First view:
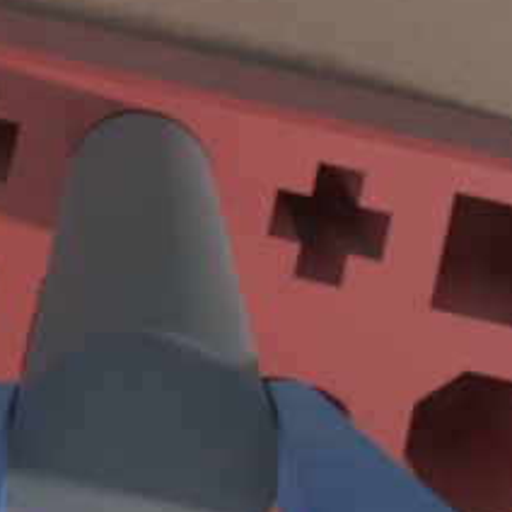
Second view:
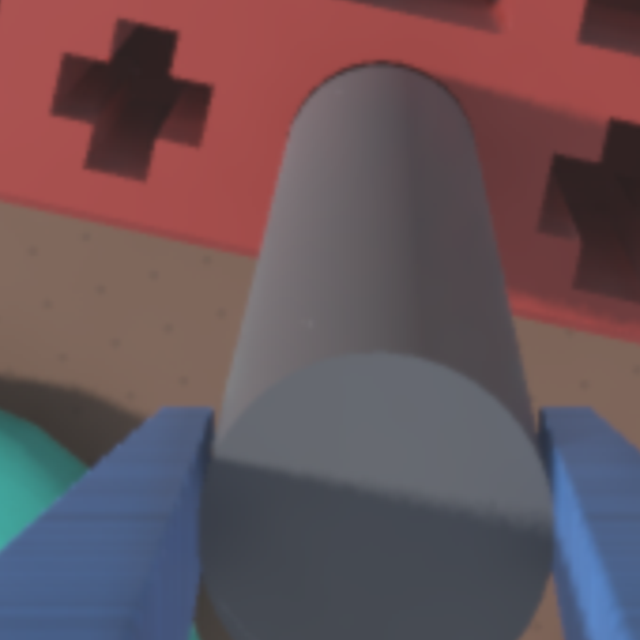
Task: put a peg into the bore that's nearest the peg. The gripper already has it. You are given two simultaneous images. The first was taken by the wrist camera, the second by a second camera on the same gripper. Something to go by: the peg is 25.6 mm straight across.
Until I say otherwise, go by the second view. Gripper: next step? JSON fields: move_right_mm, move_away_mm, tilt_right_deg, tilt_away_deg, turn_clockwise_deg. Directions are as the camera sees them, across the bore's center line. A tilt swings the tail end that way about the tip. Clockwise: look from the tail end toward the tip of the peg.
{"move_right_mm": 0.0, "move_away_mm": 0.0, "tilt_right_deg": 0, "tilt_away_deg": 0, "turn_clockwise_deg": 0}
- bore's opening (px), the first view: [138, 182]
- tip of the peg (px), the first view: [138, 186]
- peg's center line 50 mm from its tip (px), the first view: [140, 295]
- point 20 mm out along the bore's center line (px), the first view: [138, 217]
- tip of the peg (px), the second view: [381, 161]
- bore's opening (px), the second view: [381, 155]
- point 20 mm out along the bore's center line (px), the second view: [381, 202]
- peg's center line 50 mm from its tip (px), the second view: [379, 306]
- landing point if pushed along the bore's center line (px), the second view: [381, 155]
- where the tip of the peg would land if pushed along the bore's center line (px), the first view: [138, 181]
